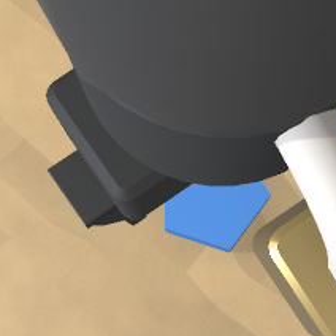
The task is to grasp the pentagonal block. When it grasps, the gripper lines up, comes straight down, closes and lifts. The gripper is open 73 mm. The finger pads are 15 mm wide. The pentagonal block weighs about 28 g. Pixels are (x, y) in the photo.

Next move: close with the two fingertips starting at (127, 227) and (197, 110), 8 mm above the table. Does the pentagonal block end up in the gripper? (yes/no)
no
